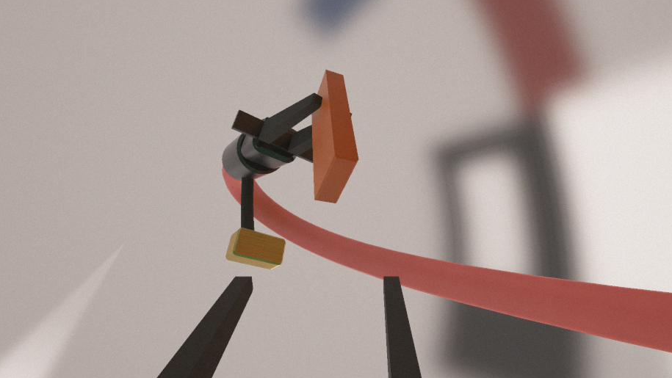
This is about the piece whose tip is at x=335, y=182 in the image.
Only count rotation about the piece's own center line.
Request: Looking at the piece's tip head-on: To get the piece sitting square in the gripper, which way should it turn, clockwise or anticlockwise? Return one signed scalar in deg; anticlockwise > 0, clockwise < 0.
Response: -14.5
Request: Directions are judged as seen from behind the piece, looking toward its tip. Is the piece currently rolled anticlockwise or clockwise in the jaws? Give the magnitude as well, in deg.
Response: clockwise, 14.5 degrees
